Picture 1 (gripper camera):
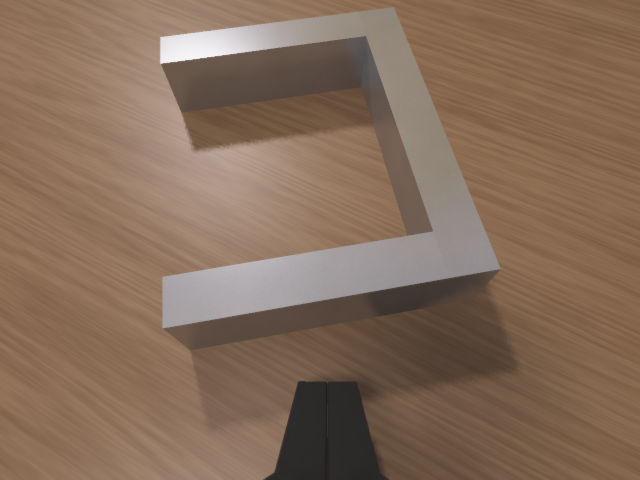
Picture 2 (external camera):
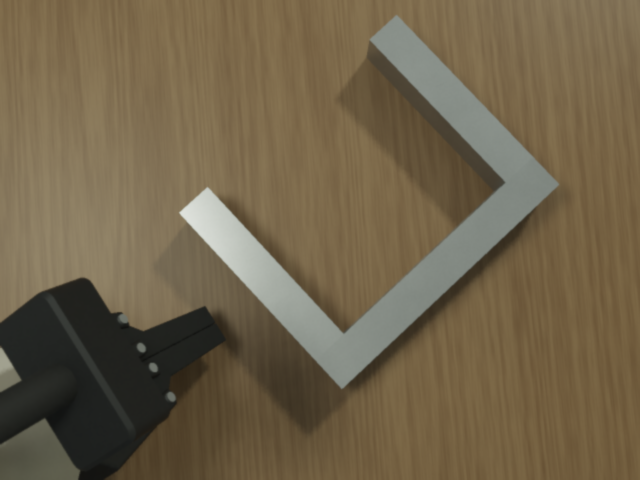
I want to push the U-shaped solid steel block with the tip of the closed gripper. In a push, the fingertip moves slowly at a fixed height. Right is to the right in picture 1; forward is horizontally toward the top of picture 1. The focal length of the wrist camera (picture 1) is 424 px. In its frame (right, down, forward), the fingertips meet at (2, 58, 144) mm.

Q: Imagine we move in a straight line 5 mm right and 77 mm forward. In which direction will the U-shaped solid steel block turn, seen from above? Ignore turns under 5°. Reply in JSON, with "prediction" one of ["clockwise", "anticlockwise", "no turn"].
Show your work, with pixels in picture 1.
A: The push goes from (327, 411) to (338, 215).
In picture 1, it goes mostly up.
The center of mass is at (338, 152). Projected to the push's height, it's at (338, 157).
The push's line passes through the center of mass.
Pushing up, through the center of mass, slides it with almost no turn.
Answer: {"prediction": "no turn"}

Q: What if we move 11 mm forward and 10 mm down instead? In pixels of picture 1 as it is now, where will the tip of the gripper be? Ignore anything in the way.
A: (327, 381)

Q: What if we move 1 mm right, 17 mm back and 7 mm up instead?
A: (331, 470)

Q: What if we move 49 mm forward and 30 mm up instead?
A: (326, 242)

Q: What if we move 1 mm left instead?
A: (324, 411)

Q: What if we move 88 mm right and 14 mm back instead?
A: (600, 457)
